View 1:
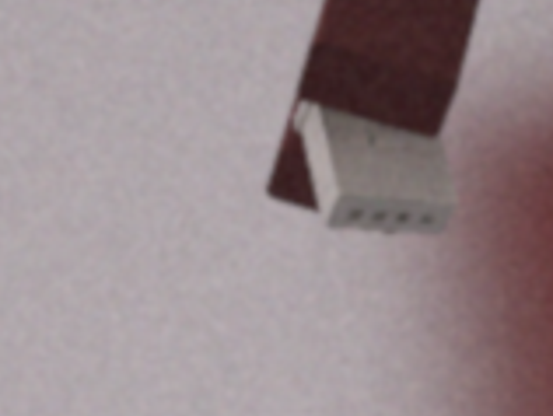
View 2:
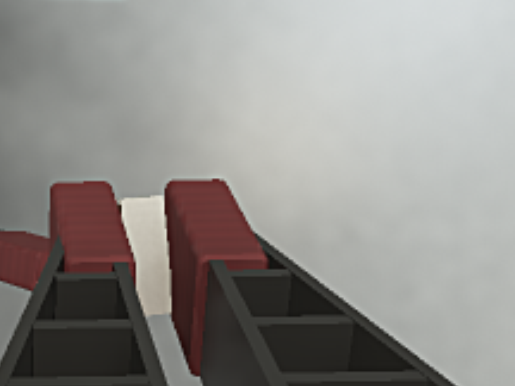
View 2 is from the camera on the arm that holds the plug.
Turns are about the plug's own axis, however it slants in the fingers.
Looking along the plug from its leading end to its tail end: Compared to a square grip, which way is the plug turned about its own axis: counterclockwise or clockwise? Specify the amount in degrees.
4 degrees clockwise
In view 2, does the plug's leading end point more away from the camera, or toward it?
away
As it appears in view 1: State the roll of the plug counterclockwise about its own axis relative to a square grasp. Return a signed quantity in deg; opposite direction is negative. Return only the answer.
-4
